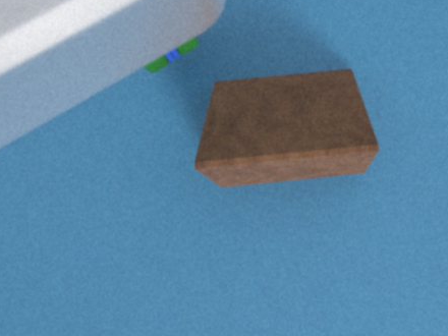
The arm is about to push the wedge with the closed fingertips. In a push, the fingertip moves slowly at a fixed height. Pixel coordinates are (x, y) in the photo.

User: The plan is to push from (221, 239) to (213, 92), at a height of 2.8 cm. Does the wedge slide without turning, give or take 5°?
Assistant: No.
